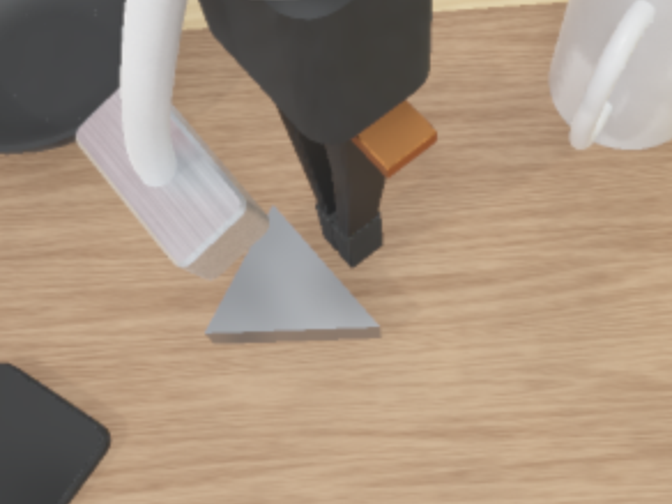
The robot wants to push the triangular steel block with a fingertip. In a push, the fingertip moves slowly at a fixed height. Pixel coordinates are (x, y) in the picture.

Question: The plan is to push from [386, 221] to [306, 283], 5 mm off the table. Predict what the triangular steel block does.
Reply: It slides along with almost no turn.

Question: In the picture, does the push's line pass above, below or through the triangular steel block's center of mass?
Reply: Through it

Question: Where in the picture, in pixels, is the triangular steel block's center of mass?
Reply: [288, 293]

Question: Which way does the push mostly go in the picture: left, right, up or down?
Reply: left
